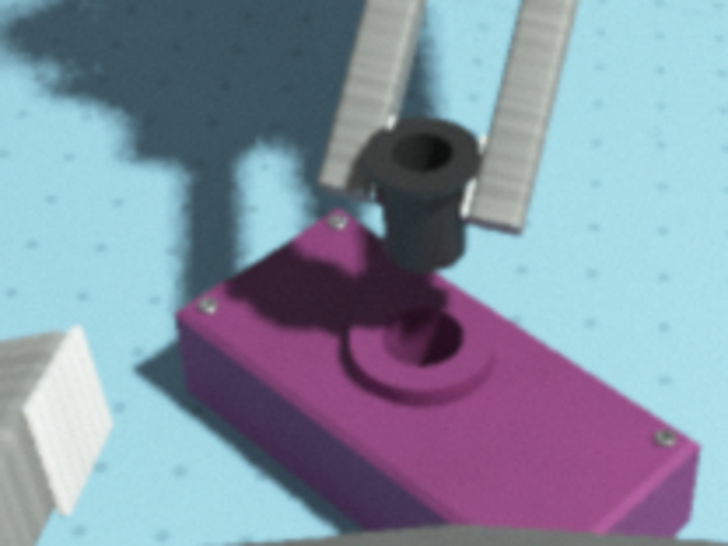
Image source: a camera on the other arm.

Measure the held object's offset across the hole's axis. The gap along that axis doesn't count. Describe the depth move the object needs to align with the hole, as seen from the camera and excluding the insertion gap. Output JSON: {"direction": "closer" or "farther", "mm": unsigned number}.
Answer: {"direction": "closer", "mm": 4.3}
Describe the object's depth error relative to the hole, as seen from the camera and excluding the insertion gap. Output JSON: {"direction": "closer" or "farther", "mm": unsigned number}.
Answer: {"direction": "farther", "mm": 4.3}
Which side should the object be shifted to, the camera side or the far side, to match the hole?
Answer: The camera side, 4.3 mm.
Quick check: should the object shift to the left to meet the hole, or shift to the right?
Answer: It should shift to the left.
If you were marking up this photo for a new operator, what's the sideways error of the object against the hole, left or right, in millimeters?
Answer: Right, 1.2 mm
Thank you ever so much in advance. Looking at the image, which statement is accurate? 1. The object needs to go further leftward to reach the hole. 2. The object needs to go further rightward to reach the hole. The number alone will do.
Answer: 1
